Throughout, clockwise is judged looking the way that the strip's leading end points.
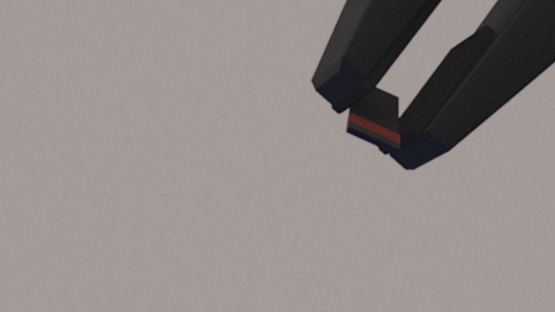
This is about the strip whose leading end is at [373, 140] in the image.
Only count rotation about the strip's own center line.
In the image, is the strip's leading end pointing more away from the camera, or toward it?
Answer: Toward

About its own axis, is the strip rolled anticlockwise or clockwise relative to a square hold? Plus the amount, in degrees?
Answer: Clockwise, 17 degrees

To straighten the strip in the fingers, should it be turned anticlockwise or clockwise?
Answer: Anticlockwise
